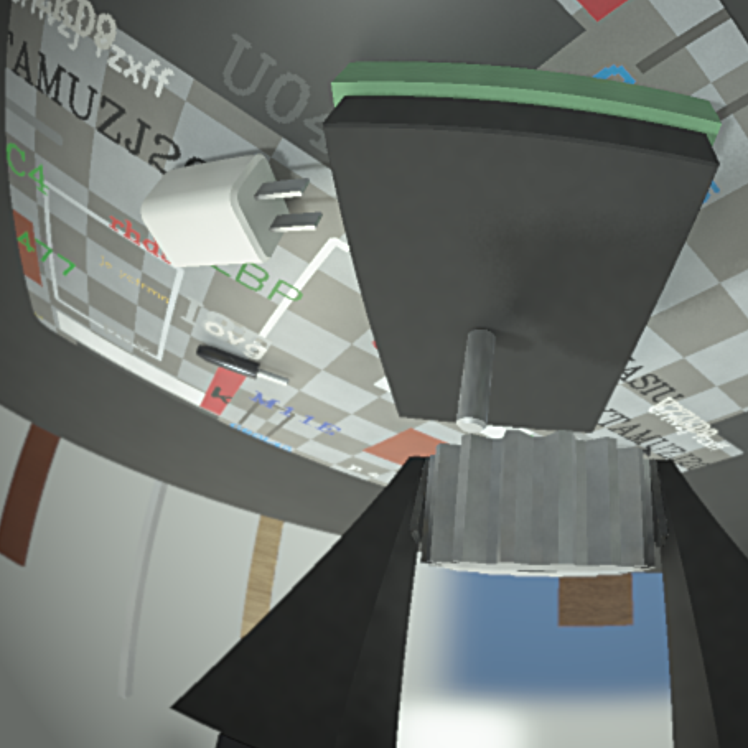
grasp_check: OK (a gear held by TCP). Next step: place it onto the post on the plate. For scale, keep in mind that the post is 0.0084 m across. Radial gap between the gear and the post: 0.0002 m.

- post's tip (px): (471, 428)
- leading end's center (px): (539, 466)
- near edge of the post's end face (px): (470, 423)
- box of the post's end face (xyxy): [460, 423, 482, 432]
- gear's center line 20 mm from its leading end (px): (537, 557)
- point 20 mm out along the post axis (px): (464, 498)
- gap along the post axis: 17 mm
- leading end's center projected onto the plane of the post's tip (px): (541, 398)
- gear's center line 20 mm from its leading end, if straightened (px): (537, 556)
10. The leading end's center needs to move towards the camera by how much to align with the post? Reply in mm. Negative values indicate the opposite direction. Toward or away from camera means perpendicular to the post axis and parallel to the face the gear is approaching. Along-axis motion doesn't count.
-20
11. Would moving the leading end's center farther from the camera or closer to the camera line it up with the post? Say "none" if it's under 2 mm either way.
farther
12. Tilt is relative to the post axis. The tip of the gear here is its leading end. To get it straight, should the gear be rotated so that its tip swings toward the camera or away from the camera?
Away from the camera
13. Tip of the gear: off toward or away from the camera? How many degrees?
Toward, 4°
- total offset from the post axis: 26 mm
